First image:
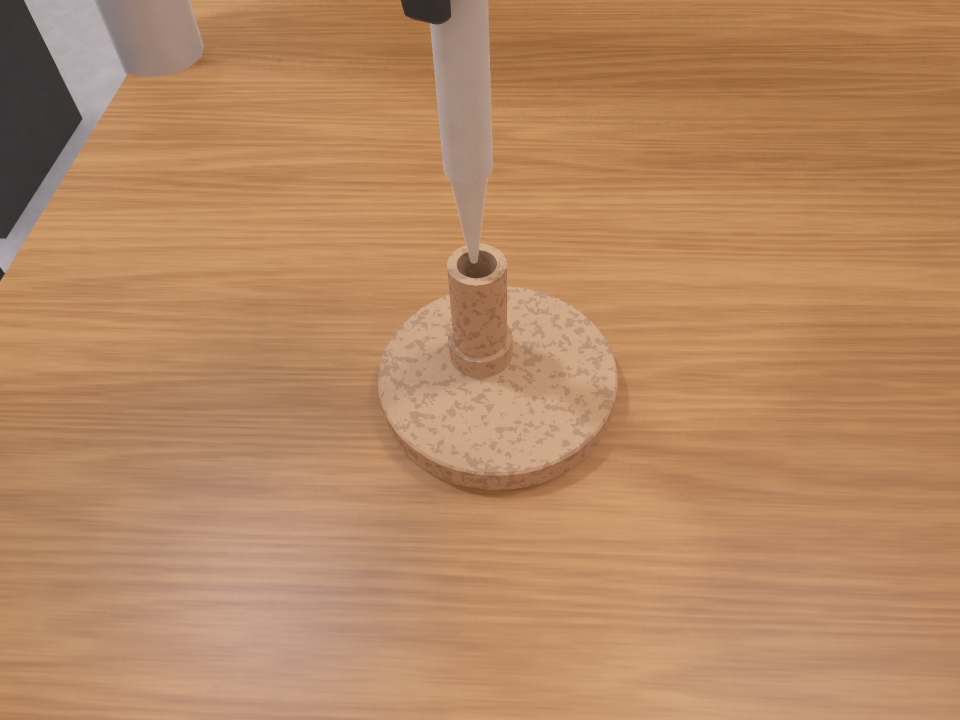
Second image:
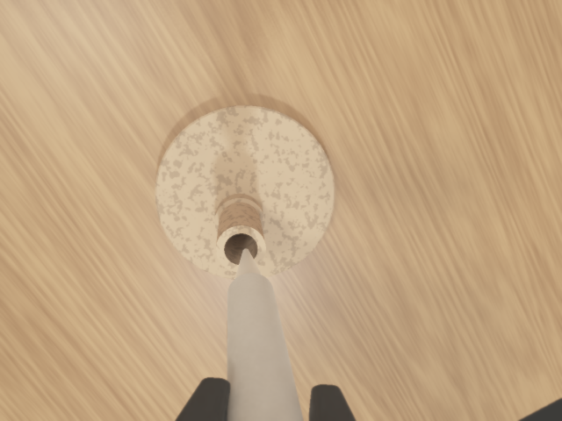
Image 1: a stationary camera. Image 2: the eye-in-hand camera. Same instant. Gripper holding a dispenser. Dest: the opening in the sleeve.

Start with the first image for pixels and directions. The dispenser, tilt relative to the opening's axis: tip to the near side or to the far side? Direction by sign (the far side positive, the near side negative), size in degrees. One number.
0.6

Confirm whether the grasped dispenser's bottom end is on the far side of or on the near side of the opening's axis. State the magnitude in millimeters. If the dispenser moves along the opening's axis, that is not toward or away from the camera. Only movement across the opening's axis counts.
1.6 mm to the near side

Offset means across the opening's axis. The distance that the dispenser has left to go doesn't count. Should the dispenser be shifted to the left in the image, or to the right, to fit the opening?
It should be shifted to the right.

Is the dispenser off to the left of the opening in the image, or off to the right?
It's off to the left.
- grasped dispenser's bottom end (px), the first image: (473, 260)
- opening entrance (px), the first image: (476, 263)
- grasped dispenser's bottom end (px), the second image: (245, 251)
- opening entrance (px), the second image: (241, 249)
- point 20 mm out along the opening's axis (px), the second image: (241, 269)
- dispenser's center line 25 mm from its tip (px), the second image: (248, 278)
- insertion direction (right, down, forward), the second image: [-0.10, -0.26, 0.96]
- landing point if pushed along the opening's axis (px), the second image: (245, 248)
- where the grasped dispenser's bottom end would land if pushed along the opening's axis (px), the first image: (474, 267)

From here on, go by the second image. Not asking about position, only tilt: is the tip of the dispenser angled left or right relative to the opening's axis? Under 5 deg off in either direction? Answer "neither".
neither

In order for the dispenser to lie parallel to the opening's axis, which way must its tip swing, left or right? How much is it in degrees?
0.7 deg right
